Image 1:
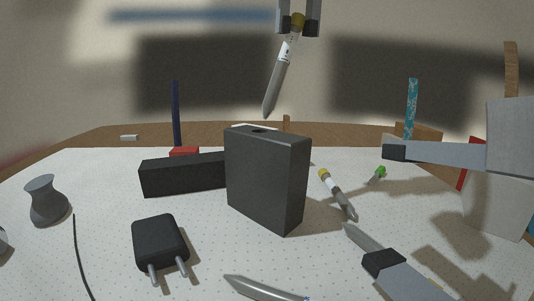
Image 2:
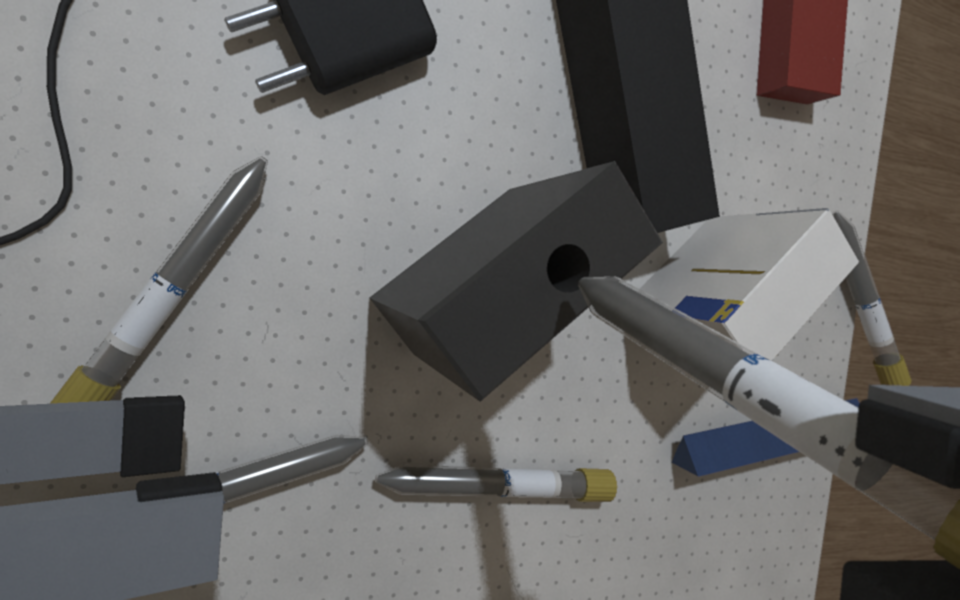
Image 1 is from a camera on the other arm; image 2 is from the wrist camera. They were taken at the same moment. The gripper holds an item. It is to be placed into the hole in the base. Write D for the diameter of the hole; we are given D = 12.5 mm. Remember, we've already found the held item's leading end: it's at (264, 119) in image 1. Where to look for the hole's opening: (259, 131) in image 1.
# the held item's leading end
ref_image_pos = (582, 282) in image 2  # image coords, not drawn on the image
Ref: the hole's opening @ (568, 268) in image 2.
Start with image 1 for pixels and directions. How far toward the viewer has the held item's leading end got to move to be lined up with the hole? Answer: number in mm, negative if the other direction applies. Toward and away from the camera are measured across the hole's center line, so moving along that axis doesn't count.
0
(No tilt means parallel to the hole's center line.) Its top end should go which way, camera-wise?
Toward the camera.
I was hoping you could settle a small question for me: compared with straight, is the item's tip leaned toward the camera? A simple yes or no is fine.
Yes
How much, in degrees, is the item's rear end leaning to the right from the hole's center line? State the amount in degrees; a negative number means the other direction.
17
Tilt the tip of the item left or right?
Right
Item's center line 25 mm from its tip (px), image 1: (274, 88)
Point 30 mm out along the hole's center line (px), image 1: (260, 91)
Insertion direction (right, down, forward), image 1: [-0.02, 0.95, 0.31]
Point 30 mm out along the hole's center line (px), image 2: (638, 272)
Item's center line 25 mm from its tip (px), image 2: (655, 326)
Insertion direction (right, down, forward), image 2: [-0.34, -0.08, 0.94]
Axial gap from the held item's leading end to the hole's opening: 9 mm
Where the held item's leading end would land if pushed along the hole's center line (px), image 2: (565, 280)
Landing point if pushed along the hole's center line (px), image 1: (264, 131)
